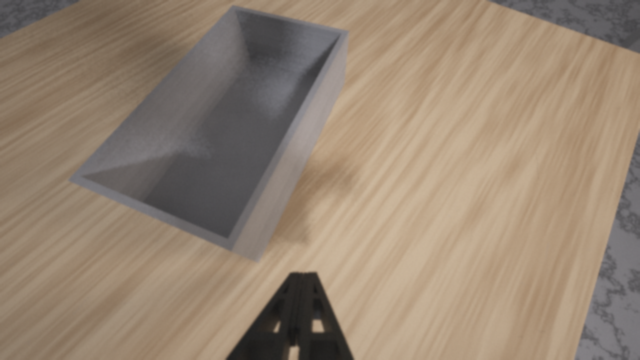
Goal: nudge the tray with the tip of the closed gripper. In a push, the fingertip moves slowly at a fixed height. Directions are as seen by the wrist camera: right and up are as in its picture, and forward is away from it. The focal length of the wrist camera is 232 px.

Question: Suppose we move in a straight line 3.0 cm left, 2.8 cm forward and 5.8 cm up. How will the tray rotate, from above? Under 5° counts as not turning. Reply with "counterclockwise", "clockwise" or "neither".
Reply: clockwise

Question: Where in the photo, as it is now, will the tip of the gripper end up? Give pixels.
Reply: [257, 164]
